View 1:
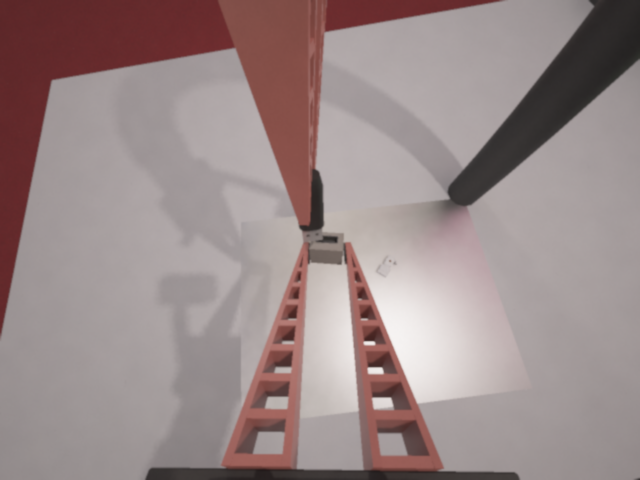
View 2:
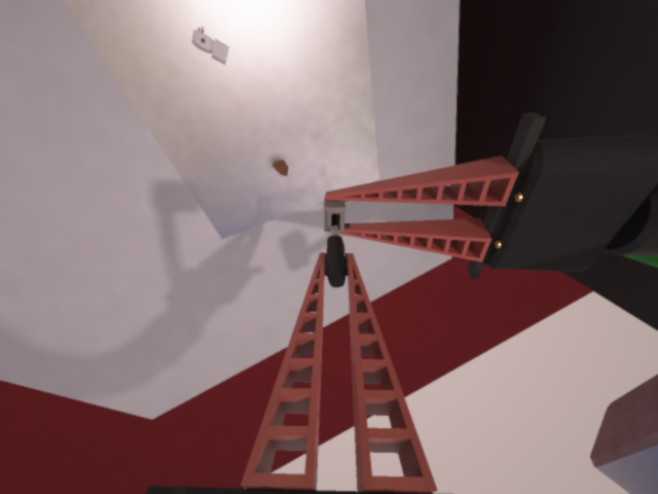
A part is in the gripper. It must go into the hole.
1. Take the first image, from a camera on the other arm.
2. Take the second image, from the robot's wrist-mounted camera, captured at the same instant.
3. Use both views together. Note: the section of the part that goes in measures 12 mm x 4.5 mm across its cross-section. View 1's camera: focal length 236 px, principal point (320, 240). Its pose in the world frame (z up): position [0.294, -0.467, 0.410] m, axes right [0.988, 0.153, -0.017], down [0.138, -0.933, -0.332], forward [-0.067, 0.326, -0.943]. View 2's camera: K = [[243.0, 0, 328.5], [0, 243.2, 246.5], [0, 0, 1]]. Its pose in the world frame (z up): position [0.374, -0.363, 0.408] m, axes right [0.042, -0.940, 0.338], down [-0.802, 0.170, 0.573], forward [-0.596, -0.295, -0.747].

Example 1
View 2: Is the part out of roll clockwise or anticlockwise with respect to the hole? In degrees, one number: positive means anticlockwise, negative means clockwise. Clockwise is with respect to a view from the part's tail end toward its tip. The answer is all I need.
+15
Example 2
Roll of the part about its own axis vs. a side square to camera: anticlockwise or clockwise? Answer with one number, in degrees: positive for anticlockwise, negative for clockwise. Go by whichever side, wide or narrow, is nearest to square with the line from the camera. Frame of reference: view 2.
+14
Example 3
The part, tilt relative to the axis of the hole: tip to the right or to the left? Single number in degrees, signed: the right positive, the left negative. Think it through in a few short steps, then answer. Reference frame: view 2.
Tip at (335, 232)
30 mm back along its center line: (336, 261)
If it were straight, that would be at (336, 261)
The difference has a component of 0.5 px to the left
At about 1.63 px/mm, that's 0.5 / 1.63 = 0.3 mm
Its tail end leans asin(0.3 / 30) = 1° that way, so its tip points to the right
Answer: +1
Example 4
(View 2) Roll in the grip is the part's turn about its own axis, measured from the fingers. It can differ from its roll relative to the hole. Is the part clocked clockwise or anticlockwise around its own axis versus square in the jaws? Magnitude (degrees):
15 degrees anticlockwise
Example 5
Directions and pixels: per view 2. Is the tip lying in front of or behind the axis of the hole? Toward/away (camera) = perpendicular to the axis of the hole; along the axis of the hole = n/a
Behind
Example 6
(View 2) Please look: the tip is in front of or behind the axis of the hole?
Behind
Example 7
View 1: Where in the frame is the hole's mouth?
(327, 239)
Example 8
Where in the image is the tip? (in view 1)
(312, 238)
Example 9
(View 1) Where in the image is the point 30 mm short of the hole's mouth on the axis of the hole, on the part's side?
(326, 201)
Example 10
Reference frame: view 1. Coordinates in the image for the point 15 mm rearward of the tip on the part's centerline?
(311, 221)
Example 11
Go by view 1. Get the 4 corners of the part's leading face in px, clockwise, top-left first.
(302, 237), (321, 234), (322, 239), (303, 242)
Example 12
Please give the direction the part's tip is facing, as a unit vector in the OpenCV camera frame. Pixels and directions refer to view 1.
[0.03, 0.65, 0.76]
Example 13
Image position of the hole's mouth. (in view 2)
(335, 221)
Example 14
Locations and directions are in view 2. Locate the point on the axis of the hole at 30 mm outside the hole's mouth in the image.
(336, 250)
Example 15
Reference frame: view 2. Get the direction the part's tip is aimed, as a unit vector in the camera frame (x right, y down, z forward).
[0.02, -0.65, 0.76]
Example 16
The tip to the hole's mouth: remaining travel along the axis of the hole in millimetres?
0.2 mm
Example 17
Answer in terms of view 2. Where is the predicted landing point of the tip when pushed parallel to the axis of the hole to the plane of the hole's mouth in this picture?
(335, 232)
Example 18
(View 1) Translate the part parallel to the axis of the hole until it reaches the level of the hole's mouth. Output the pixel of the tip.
(312, 238)
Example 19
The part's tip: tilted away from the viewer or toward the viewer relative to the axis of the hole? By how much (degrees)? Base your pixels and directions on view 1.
1 degree toward
